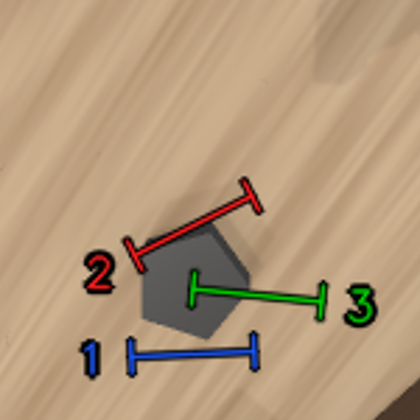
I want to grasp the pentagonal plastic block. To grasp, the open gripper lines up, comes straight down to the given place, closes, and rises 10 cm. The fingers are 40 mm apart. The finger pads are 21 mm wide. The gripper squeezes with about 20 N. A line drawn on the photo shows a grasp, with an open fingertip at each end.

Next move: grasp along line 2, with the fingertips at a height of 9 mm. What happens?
A finger hits the pentagonal plastic block on the way in.
